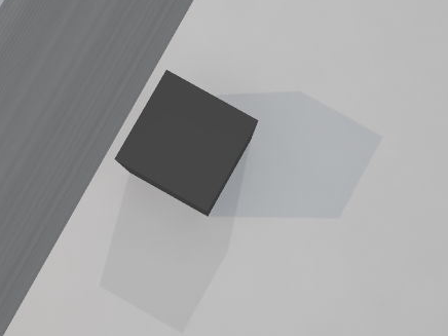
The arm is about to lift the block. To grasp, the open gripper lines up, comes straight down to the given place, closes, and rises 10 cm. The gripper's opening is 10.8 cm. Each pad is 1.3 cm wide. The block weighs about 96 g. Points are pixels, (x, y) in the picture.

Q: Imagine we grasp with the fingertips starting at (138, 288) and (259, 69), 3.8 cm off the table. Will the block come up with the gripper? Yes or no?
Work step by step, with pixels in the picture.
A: Way in: clear.
The fingers overlap it by 2.0 cm from their tips.
Width at the pads: 4.3 cm
Once gripped, the pads press on it head-on.
Weight: about 96 g
Center of mass: (188, 148), 1.1 cm horizontally from the middle of where it's gripped
The pads can hold that.
Answer: Yes
